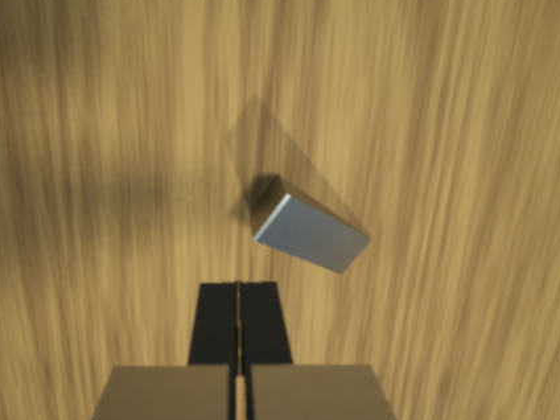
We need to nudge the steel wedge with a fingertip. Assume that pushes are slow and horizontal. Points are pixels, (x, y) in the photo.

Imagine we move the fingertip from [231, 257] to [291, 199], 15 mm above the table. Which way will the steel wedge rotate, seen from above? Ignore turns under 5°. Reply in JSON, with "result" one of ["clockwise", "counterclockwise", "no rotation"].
{"result": "clockwise"}
